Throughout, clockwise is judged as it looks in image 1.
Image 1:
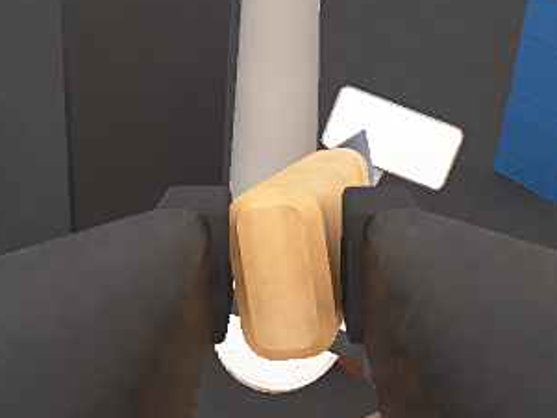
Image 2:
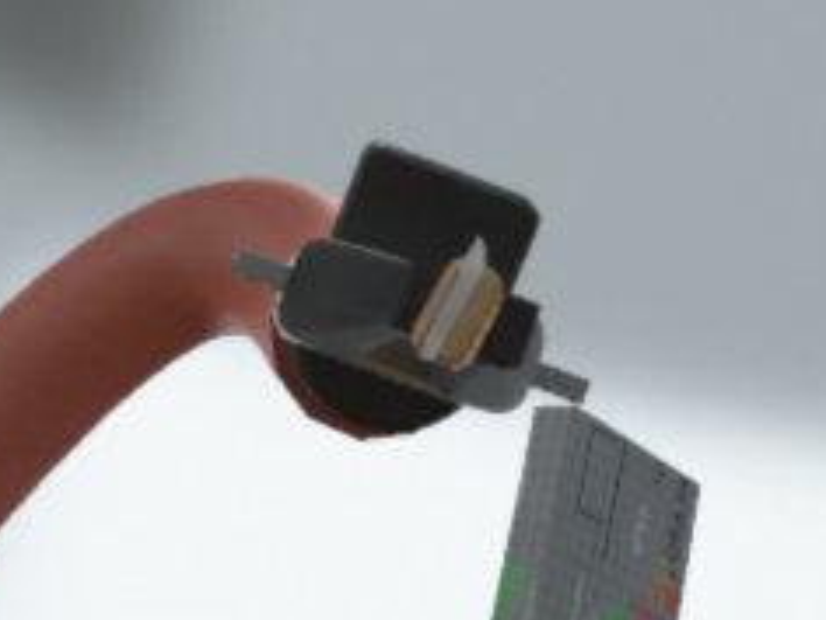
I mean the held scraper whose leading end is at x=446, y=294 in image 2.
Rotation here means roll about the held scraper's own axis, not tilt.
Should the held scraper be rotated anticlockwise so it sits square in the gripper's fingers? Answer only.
No
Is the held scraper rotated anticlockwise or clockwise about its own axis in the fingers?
Anticlockwise
